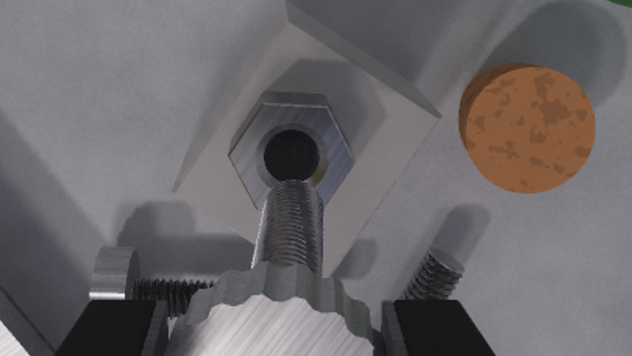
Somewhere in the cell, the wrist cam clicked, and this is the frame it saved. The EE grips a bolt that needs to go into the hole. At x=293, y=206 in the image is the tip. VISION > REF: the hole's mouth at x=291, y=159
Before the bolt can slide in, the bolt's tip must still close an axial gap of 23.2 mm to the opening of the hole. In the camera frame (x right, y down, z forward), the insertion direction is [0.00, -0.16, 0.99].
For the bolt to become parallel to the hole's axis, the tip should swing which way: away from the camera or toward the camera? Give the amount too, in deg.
away, 0.7°
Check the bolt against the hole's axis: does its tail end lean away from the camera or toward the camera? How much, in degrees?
away, 0.7°
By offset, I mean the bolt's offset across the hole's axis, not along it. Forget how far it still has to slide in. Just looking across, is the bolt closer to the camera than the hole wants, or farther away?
farther away
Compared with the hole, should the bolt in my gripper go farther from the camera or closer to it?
It should go closer to the camera.
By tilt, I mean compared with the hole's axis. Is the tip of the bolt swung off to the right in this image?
Yes.
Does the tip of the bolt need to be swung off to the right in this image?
No.
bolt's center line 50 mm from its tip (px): x=280, y=328
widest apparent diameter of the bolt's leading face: 57 px
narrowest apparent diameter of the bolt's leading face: 54 px
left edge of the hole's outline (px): x=263, y=161
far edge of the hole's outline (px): x=293, y=186
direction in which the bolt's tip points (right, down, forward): [0.06, -0.18, 0.98]
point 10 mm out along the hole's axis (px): x=292, y=172
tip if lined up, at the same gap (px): x=294, y=191
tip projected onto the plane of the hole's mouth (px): x=291, y=173
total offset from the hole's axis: 3 mm
